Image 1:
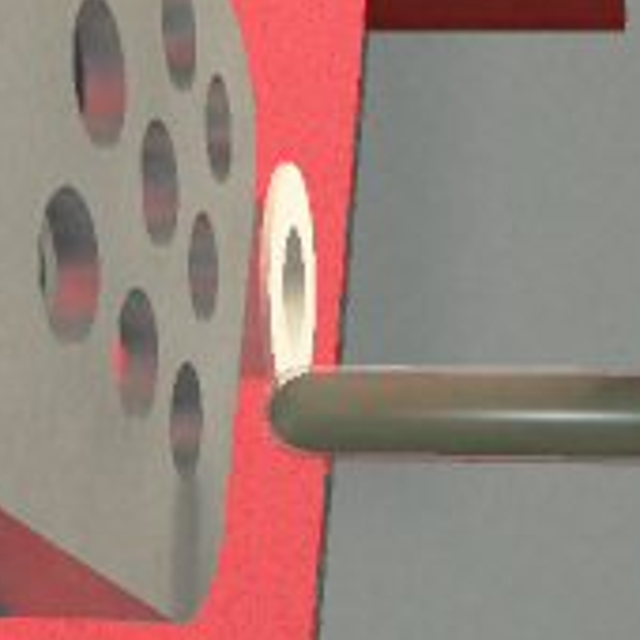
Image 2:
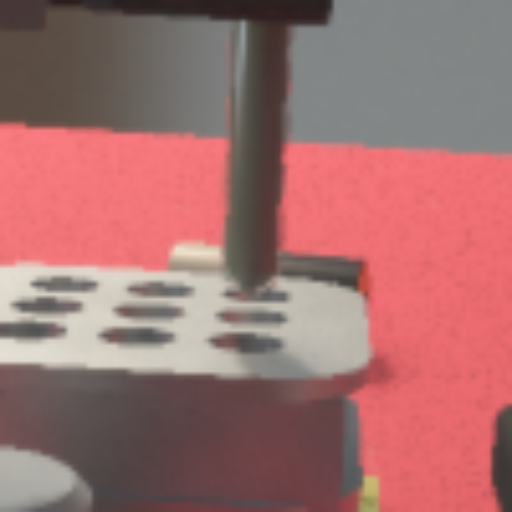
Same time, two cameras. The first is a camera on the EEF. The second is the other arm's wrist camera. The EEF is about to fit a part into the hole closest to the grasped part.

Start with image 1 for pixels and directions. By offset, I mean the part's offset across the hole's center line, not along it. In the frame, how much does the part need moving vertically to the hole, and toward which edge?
1 mm, toward the bottom edge
